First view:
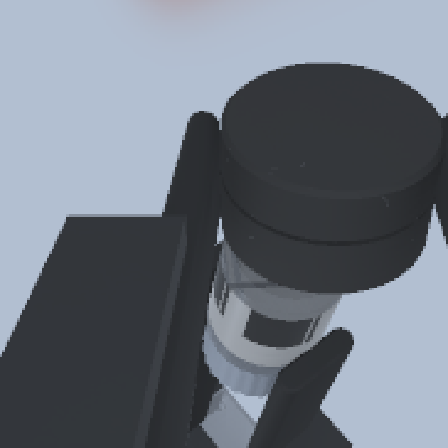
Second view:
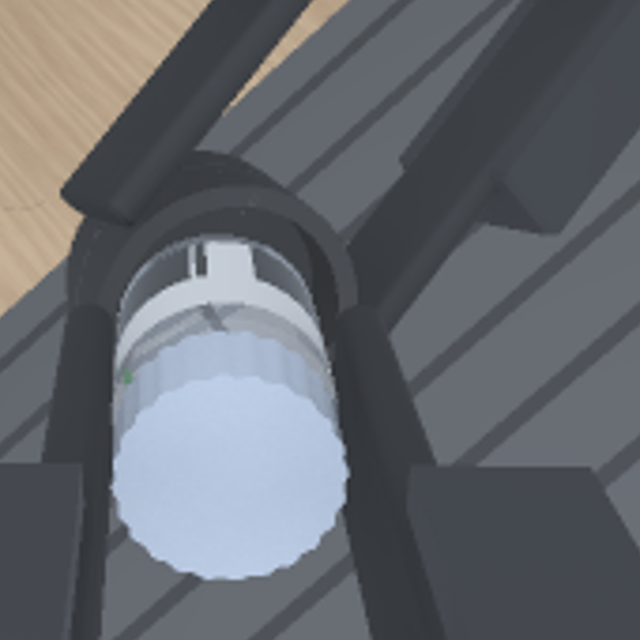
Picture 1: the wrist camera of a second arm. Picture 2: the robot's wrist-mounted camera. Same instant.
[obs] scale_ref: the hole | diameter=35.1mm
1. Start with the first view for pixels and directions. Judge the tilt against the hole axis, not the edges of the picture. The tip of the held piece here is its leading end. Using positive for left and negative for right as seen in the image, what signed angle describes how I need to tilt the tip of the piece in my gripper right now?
9°
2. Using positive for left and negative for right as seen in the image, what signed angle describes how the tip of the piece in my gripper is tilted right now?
-9°
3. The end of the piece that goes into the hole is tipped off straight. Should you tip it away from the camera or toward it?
away
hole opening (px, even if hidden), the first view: (324, 217)
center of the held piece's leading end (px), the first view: (290, 249)
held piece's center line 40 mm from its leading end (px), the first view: (258, 337)
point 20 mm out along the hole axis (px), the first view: (317, 286)
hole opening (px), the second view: (229, 320)
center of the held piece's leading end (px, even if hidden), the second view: (216, 323)
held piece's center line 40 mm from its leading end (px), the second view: (227, 458)
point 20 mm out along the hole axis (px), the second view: (272, 369)
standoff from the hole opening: 10.4 mm
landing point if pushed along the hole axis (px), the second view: (195, 299)
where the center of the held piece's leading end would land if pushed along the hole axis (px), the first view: (292, 212)
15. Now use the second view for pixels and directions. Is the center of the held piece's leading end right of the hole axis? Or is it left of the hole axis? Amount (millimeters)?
left, 5.3 mm
